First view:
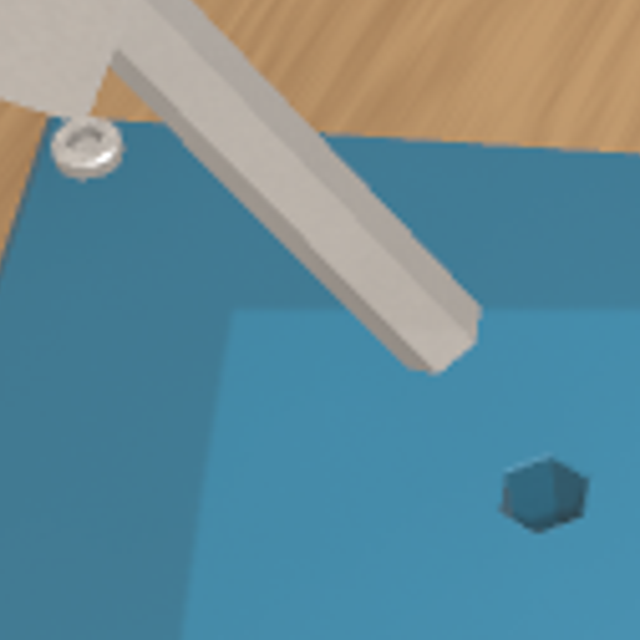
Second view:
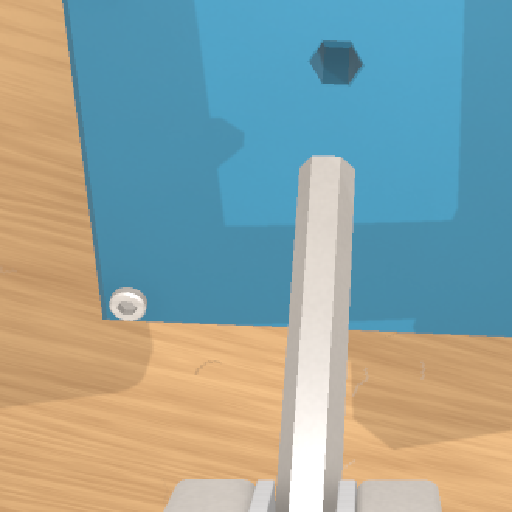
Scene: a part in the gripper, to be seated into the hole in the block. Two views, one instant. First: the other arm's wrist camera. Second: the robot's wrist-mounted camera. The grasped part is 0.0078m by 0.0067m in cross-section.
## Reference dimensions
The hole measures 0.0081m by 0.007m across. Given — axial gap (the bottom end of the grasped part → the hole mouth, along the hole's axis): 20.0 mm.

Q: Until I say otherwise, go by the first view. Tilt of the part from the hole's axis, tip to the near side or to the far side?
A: near side
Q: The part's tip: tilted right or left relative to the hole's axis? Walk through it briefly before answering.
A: Tip at (443, 337)
30 mm back along its center line: (215, 101)
If it were straight, that would be at (404, 79)
The difference has a component of 192.9 px left
At about 13.65 px/mm, that's 192.9 / 13.65 = 14.1 mm
Its rear end leans asin(14.1 / 30) = 28° that way, so its tip points right
Final answer: right
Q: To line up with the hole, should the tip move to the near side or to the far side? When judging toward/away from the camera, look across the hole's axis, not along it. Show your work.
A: The first view: tip at (443, 337), hole at (543, 492)
The second view: tip at (327, 168), hole at (335, 64)
Let g be the gap along the axis, d the offset away from the first view's camera, and s the offset to the right in the first view
s ≈ -6.5 mm
In the first view it looks 13.4 mm out along the axis: 0.59 g + 0.8 d + 0.02 s = 13.4
In the second view it looks -0.2 mm across the axis (right is positive): -0.96 d - 0.28 s = -0.2
Solving: g = 20.1 mm, d = 2.1 mm
Final answer: near side
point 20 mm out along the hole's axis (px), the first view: (526, 346)
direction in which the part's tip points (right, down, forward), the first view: [0.49, 0.58, 0.65]
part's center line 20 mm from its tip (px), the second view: (319, 301)
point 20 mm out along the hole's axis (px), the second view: (331, 125)
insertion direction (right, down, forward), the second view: [-0.01, -0.57, 0.82]
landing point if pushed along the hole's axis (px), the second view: (331, 104)
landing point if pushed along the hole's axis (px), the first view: (465, 483)
